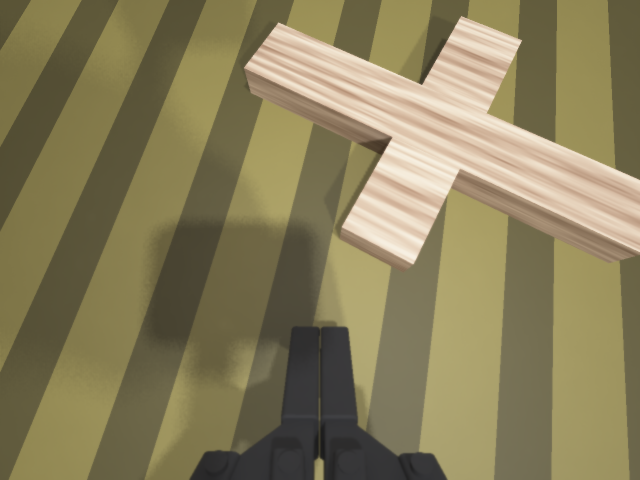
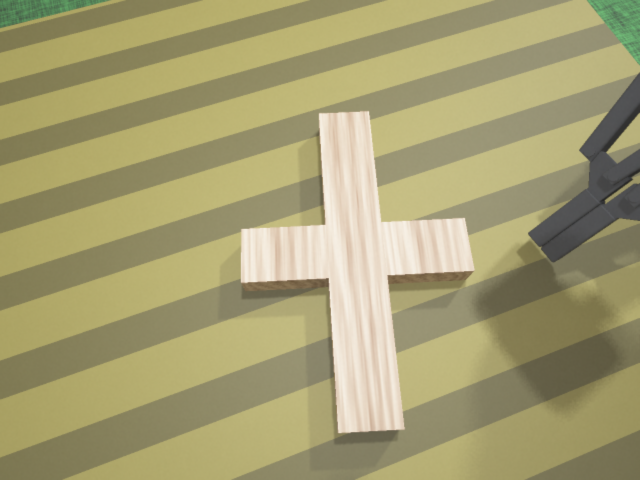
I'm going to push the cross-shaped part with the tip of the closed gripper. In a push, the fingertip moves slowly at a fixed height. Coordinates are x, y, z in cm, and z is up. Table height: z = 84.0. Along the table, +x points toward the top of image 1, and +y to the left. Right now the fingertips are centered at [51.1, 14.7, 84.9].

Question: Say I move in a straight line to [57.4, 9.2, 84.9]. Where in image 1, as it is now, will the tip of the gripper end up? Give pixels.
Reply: [459, 177]

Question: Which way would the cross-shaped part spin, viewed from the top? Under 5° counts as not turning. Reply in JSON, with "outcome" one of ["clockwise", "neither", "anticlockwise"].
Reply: {"outcome": "anticlockwise"}

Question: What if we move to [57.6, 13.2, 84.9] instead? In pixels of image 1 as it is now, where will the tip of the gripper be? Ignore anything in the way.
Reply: [356, 173]

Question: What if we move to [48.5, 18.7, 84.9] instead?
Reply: [192, 432]

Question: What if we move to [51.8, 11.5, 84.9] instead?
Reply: [412, 326]

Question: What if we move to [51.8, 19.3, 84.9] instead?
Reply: [186, 326]

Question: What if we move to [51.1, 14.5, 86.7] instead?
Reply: [323, 346]
